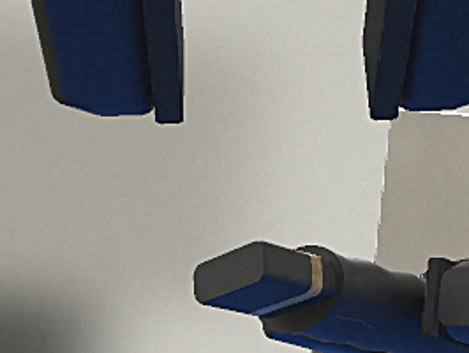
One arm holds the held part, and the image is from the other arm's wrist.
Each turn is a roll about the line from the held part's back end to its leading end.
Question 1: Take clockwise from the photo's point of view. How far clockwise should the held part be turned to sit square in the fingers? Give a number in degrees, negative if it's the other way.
12
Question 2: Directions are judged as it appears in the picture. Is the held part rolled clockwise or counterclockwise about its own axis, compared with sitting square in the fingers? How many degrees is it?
counterclockwise, 12 degrees
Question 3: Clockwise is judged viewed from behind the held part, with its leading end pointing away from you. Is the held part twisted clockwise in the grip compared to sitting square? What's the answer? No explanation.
yes
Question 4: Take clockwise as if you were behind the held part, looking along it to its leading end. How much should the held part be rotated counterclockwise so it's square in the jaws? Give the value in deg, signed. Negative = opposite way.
12
